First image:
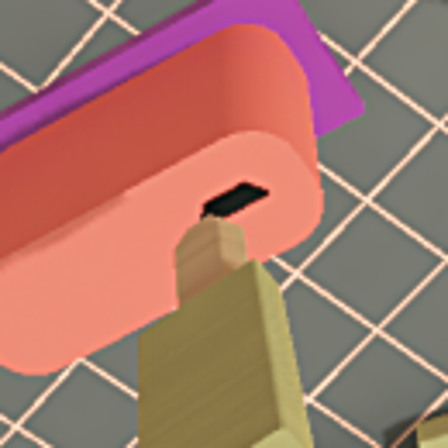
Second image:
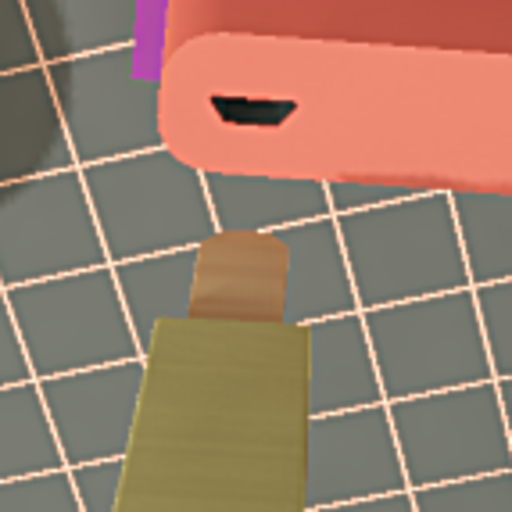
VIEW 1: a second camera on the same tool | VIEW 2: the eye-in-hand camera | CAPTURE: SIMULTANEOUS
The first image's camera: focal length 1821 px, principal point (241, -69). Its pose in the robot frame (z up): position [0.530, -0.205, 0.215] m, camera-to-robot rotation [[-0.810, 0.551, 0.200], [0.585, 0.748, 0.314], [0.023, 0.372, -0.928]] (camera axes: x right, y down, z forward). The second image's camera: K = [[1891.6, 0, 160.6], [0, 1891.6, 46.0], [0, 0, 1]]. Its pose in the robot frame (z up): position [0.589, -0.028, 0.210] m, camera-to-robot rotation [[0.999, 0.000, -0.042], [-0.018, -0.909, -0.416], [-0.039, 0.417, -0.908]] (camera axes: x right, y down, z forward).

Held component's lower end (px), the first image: (201, 226)
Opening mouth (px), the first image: (230, 202)
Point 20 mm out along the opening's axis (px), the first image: (233, 299)
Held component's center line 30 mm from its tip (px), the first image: (216, 381)
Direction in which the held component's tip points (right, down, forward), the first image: [-0.06, -0.31, 0.95]
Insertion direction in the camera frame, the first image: [-0.02, -0.37, 0.93]
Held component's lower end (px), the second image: (246, 237)
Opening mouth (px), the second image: (252, 111)
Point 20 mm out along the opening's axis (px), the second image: (253, 205)
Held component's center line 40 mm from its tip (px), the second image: (212, 500)
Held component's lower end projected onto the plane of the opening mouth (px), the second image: (246, 166)
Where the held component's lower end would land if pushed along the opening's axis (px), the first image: (201, 158)
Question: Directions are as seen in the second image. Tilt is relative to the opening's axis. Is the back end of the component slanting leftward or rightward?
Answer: It slants leftward.
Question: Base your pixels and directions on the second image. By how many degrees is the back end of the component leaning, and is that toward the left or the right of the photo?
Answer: 4°, toward the left.
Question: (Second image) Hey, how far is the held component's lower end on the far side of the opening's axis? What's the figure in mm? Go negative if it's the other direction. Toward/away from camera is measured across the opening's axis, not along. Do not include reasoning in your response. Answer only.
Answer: 6.5
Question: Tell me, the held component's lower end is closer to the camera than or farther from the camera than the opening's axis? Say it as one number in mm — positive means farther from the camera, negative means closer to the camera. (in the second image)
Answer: 6.5
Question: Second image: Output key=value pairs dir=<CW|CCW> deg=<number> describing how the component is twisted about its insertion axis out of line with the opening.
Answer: dir=CCW deg=4
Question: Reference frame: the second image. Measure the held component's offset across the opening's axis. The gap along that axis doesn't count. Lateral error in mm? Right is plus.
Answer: -0.7 mm
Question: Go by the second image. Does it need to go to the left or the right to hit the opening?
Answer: right
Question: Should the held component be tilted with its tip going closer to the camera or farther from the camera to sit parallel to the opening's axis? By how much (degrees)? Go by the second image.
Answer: Farther, 1 deg
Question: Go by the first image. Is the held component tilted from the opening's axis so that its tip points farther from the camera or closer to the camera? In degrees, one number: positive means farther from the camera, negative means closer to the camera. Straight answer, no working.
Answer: 4
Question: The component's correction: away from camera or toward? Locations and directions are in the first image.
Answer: Away from the camera.
